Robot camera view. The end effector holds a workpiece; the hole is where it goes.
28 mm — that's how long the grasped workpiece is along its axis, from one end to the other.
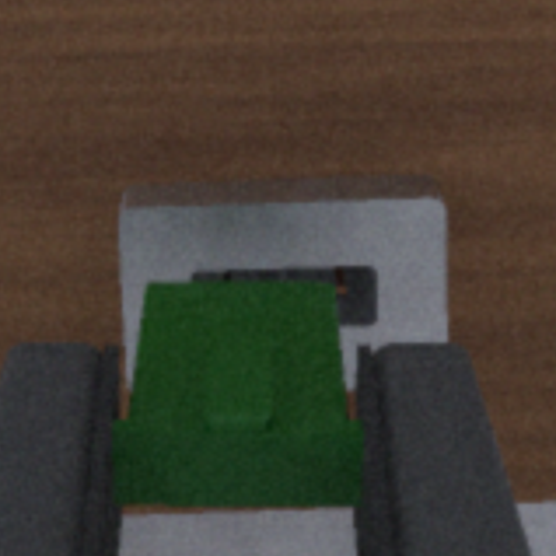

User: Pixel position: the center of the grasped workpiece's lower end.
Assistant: (239, 309)
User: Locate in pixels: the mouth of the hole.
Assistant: (284, 298)
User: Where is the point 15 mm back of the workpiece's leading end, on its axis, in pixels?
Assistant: (238, 388)
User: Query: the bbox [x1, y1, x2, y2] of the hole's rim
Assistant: [189, 265, 378, 332]
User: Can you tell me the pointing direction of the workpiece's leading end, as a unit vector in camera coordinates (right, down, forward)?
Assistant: [0.01, -0.25, 0.97]
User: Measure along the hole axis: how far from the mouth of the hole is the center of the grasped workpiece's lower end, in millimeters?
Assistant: 8.5 mm
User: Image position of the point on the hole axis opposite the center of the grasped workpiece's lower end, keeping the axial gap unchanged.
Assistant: (286, 338)
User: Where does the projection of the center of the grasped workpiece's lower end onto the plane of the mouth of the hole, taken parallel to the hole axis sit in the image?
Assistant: (240, 270)
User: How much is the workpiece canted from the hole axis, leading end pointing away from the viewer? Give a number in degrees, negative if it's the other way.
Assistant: 0
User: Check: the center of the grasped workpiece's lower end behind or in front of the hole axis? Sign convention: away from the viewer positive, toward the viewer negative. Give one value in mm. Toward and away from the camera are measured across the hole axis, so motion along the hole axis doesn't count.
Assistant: -2.7
